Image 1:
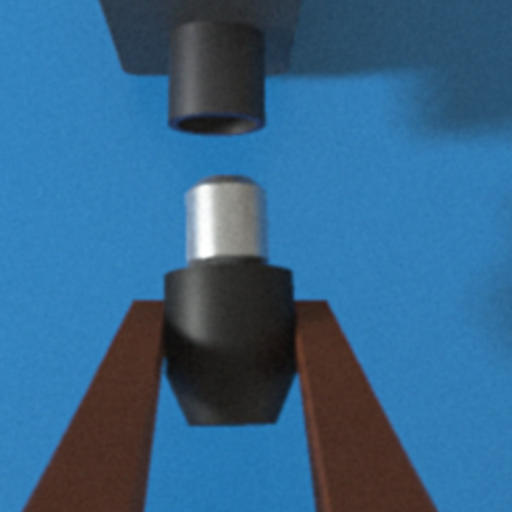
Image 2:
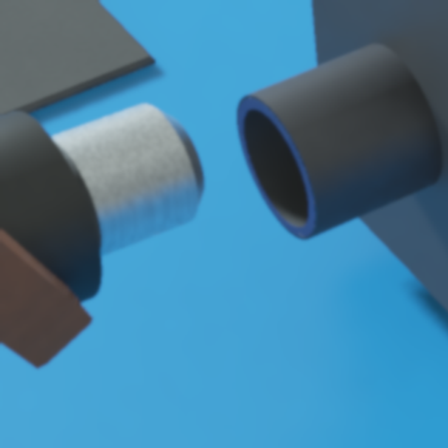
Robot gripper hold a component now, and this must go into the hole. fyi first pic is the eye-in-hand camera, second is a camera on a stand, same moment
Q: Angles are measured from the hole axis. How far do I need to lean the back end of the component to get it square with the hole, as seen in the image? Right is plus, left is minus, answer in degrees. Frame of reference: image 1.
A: -2°

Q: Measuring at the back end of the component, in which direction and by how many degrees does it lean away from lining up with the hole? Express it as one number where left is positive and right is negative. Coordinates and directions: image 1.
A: -2°

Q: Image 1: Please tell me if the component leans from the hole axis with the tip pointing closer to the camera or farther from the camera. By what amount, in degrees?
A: 4 degrees farther

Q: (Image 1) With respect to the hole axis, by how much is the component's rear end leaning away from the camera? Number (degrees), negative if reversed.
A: -4

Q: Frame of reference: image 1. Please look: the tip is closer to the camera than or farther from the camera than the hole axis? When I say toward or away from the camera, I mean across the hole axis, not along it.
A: Closer

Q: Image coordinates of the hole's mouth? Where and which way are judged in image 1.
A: x=216, y=124

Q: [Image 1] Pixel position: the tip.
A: x=226, y=181

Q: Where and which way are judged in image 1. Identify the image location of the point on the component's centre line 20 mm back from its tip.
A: x=229, y=316

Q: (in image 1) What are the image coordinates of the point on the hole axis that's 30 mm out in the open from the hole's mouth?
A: x=215, y=315

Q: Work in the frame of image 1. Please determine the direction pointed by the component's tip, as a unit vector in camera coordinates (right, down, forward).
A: [-0.03, -0.93, 0.36]

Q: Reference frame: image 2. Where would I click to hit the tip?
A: x=181, y=157

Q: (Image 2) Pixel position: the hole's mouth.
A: x=276, y=168

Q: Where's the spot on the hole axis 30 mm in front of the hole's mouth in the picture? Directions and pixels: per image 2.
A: x=5, y=282

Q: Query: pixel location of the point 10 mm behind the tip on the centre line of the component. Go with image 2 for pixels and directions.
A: x=89, y=192

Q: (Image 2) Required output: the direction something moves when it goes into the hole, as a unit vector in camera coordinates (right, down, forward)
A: [0.79, -0.41, 0.46]

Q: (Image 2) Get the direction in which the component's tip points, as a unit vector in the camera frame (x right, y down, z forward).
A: [0.77, -0.38, 0.52]

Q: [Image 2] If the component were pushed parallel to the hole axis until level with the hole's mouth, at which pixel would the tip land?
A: x=278, y=118

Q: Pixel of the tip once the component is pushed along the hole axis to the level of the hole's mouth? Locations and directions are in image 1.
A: x=226, y=112
